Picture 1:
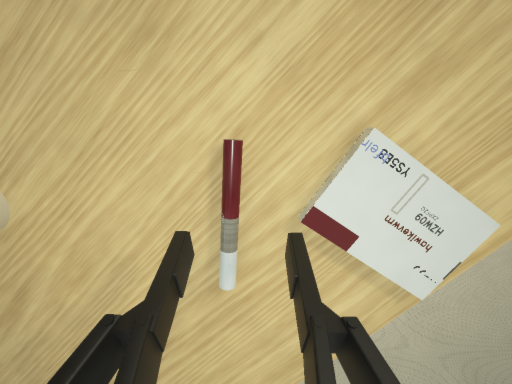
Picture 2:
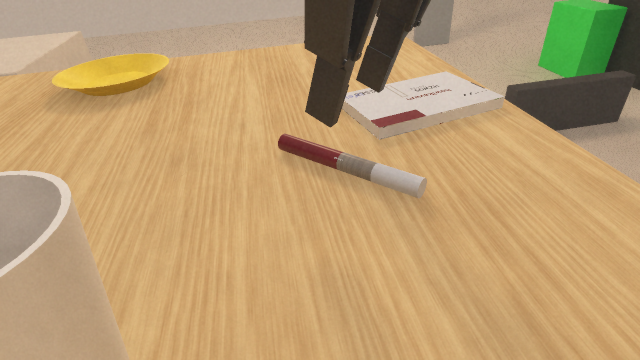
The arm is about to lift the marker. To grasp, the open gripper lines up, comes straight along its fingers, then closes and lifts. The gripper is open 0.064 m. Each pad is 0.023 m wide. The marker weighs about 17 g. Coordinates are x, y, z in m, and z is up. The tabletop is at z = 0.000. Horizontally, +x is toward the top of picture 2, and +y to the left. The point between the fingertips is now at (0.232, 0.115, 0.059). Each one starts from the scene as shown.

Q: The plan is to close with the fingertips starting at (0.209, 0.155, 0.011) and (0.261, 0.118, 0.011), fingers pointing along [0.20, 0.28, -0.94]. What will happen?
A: It's held firmly, and lifts cleanly.

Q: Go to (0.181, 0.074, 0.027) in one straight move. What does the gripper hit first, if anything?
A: Nothing

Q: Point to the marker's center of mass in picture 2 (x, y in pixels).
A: (345, 162)
